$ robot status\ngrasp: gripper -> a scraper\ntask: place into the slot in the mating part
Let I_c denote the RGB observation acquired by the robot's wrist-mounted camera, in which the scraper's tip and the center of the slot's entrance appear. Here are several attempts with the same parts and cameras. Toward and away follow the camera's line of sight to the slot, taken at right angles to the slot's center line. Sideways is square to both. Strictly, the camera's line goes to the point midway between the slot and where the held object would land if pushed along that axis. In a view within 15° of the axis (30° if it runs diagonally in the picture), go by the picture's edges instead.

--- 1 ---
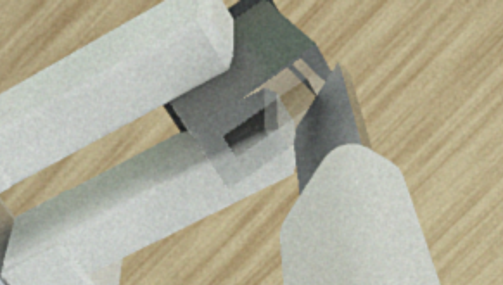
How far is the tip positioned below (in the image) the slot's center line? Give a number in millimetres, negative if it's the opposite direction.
-4.5
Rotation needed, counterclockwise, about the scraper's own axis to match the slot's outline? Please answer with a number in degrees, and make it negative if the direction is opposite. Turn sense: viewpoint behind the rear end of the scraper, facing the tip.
-28
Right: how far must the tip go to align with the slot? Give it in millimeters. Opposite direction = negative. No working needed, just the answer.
-7.8
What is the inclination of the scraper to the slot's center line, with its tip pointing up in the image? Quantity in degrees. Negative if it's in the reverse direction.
-2
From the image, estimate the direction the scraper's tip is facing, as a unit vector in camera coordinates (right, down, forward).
[0.00, -0.51, 0.86]

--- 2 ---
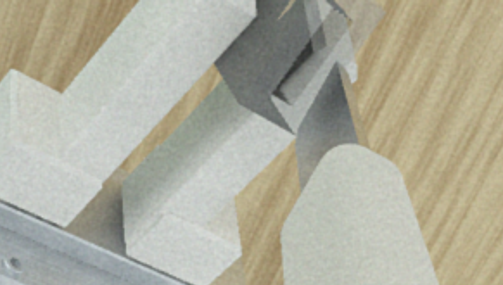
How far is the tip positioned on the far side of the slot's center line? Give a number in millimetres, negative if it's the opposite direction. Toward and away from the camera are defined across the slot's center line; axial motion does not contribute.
4.4
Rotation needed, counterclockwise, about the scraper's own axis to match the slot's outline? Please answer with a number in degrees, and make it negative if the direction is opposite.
-7
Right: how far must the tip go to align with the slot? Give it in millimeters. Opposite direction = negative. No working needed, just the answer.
3.1
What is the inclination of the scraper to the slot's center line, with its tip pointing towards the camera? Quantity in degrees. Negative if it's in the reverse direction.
-18
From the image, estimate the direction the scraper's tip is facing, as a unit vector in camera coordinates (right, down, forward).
[0.00, -0.51, 0.86]

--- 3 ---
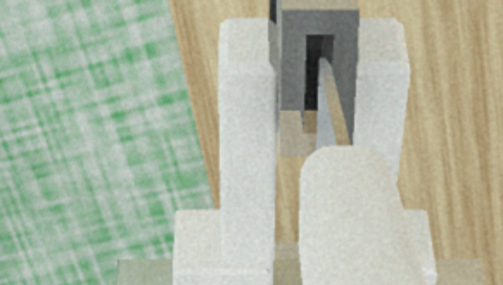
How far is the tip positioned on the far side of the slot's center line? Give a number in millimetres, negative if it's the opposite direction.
0.0
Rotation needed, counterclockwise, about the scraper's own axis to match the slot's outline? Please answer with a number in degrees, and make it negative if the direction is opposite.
0
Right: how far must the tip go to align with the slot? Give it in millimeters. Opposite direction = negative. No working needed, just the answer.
0.0
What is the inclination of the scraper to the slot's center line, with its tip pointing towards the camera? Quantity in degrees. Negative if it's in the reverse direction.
0
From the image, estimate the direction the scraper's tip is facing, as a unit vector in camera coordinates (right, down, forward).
[0.00, -0.51, 0.86]

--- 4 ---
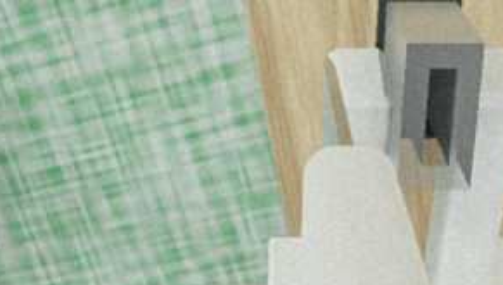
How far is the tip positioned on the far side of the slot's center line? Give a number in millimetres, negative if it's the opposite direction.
-12.5
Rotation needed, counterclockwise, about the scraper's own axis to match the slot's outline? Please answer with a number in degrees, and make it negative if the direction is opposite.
0
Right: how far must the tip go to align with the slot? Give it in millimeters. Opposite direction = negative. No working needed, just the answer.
18.0
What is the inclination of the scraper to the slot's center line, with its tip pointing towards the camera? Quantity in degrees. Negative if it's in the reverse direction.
0
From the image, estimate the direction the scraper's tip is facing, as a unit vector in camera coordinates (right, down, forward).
[0.01, -0.51, 0.86]

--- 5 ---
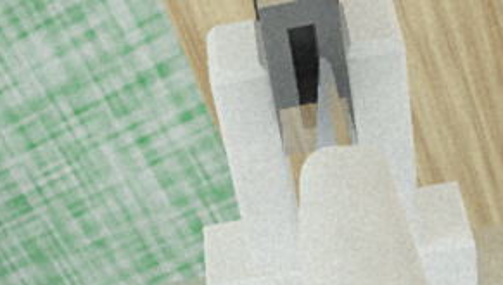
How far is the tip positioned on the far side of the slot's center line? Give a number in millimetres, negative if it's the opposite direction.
3.3
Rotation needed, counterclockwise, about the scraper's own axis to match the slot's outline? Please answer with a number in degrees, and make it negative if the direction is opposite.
11
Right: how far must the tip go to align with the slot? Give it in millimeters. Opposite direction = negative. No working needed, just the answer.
-1.4
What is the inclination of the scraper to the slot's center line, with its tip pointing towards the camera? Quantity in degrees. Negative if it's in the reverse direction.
0
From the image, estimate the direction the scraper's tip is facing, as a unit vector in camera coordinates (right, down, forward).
[0.00, -0.51, 0.86]

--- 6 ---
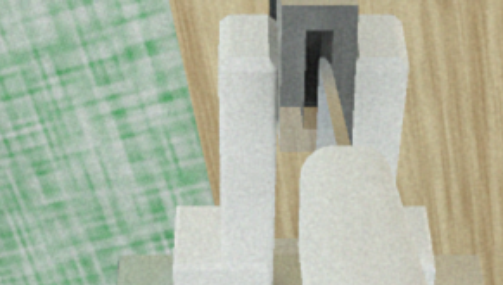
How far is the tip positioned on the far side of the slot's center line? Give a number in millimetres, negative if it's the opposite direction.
0.2
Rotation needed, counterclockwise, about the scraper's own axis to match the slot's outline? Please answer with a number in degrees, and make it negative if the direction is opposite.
0
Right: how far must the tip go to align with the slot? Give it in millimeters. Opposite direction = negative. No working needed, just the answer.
0.1
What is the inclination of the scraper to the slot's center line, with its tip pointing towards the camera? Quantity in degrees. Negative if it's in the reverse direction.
0
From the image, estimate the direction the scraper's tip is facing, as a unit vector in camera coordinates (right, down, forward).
[0.00, -0.51, 0.86]

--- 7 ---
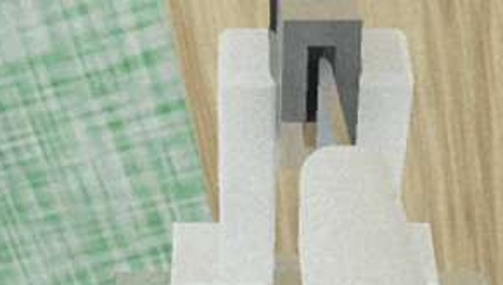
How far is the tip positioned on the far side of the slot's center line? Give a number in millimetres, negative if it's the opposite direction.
-0.5
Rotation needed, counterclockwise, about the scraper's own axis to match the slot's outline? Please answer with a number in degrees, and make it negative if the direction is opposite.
0
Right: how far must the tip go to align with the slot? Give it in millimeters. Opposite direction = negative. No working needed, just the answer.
-0.1
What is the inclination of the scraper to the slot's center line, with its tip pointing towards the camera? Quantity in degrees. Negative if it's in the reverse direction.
0
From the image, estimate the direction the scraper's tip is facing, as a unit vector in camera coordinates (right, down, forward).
[0.00, -0.51, 0.86]

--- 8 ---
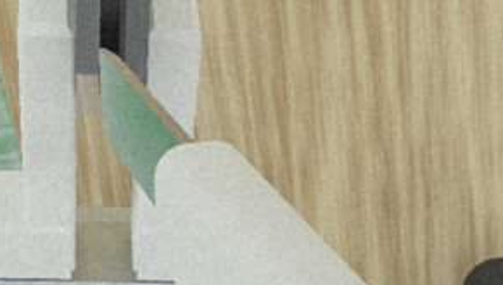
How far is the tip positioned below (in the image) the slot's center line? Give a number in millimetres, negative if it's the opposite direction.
-0.1
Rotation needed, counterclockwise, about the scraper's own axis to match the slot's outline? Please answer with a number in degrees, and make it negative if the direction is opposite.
-4
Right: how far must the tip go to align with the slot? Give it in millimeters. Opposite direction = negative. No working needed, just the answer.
2.3
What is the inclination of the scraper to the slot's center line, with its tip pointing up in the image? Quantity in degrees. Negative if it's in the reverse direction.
1
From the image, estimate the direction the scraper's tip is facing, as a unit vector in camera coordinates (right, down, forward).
[-0.32, -0.51, 0.80]
